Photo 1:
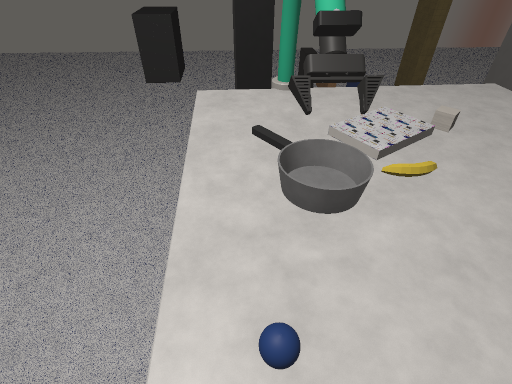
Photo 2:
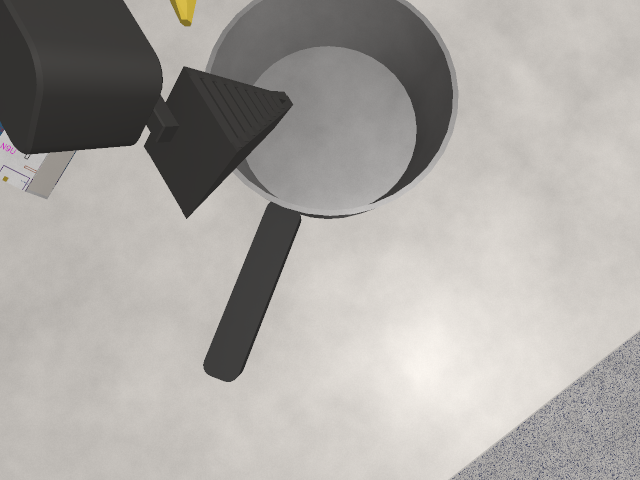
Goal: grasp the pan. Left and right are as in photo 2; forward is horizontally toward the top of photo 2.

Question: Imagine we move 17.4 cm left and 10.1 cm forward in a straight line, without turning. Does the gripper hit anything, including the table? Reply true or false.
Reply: false
